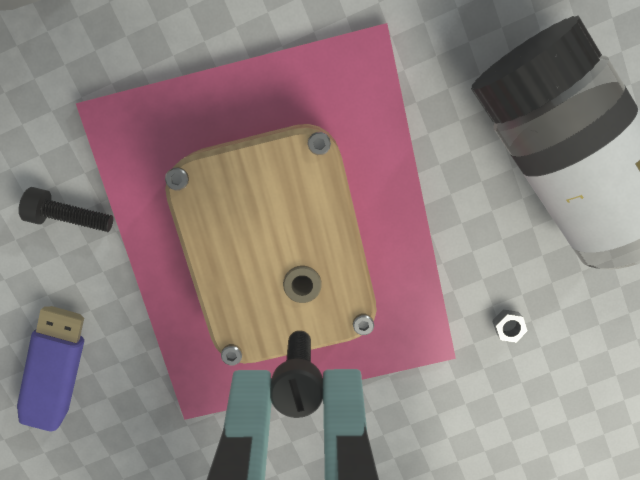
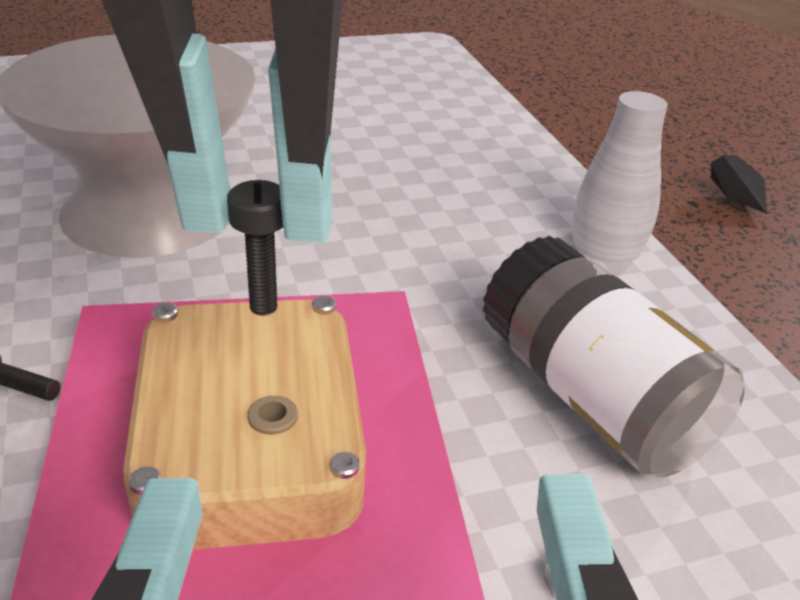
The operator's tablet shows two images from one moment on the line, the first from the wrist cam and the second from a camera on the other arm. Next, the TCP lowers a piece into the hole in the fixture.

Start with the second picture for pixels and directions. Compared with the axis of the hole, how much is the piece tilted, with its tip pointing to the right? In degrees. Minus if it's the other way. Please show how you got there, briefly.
Tip at [263, 307]
20 mm back along its center line: [259, 226]
If it were straight, that would be at [259, 226]
The difference has a component of 0.0 px to the right
At about 5.25 px/mm, that's 0.0 / 5.25 = 0.0 mm
Its tail end leans asin(0.0 / 20) = 0° that way
Answer: 0
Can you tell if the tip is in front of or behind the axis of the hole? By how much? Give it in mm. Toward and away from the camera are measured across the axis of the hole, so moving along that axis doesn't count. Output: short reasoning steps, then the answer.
The second picture: tip at [263, 307], hole at [272, 411]
The first picture: tip at [299, 340], hole at [302, 285]
Let g be the gap along the axis, d the offset away from the second picture's camera, and s the offset to the right in the second picture
s ≈ -0.7 mm
In the second picture it looks 21.5 mm out along the axis: 0.7 g + 0.71 d = 21.5
In the first picture it looks 14.0 mm out along the axis: 0.33 g - 0.9 d - 0.29 s = 14.0
Solving: g = 33.7 mm, d = -3.0 mm
Answer: in front, 3.0 mm
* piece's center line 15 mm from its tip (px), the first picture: [298, 368]
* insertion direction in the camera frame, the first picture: [-0.01, -0.26, 0.97]
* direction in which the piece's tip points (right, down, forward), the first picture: [-0.01, -0.26, 0.97]
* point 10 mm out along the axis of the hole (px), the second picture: [270, 380]
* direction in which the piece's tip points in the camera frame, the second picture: [-0.06, 0.79, 0.61]
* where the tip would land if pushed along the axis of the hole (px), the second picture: [269, 420]
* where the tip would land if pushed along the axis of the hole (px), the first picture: [302, 294]
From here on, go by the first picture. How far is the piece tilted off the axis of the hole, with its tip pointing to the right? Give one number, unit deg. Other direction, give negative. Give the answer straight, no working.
0
